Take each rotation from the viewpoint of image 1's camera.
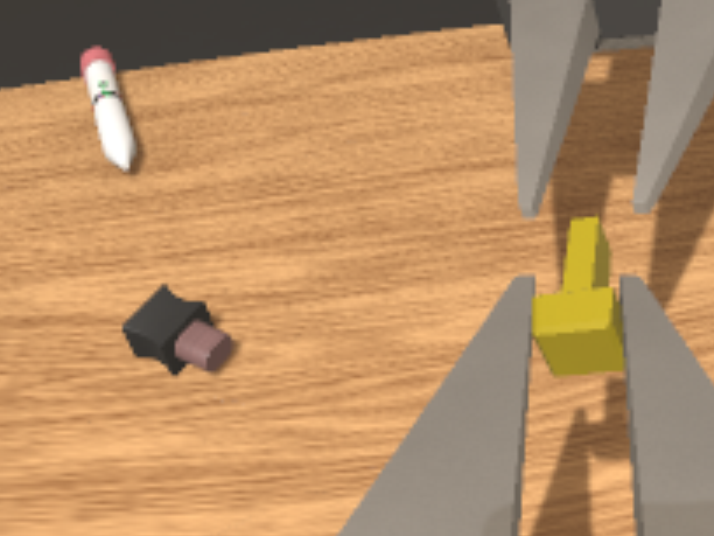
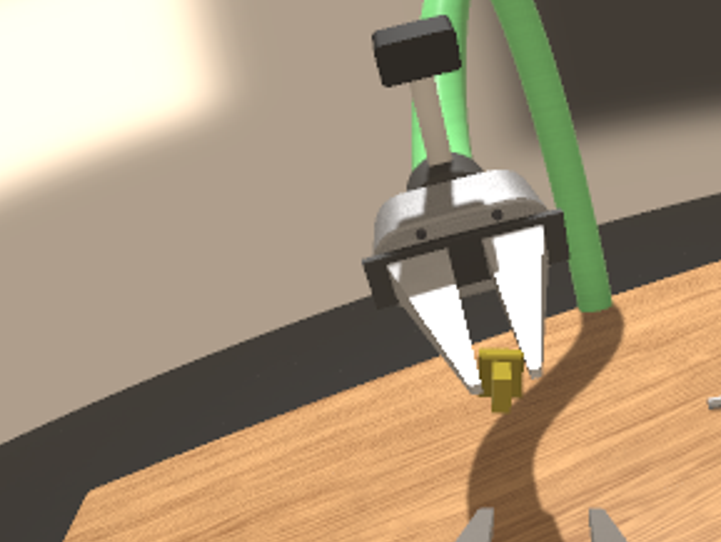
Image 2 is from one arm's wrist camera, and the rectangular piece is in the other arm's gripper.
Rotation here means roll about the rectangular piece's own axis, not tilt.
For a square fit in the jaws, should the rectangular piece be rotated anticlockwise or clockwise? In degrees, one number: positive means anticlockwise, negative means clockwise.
-16
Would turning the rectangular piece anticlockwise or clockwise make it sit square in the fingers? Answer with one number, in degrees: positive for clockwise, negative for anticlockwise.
16
